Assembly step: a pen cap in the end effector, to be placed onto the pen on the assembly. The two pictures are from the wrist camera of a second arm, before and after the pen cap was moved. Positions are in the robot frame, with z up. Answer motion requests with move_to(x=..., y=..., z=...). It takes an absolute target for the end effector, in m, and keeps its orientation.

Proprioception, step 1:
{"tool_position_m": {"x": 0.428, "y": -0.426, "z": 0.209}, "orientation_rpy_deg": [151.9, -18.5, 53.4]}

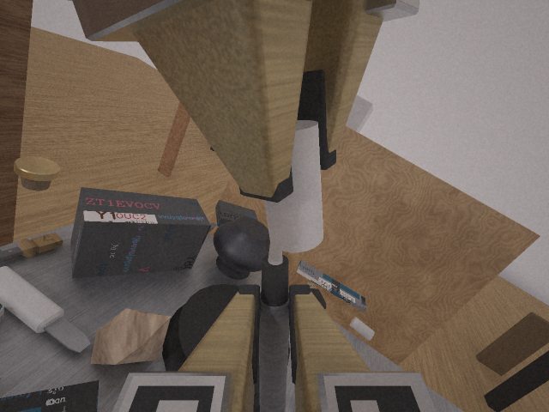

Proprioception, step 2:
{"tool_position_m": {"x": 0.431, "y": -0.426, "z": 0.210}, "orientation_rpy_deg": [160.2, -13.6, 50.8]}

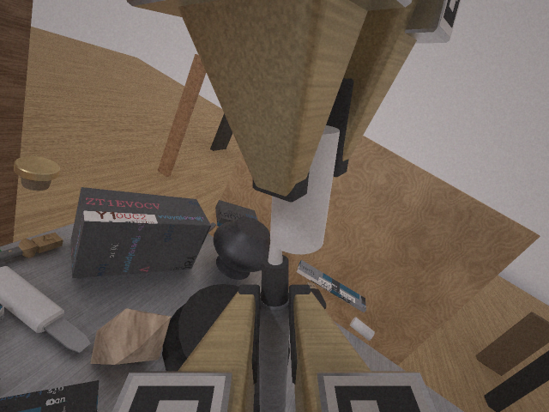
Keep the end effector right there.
move_to(x=0.431, y=-0.426, z=0.210)
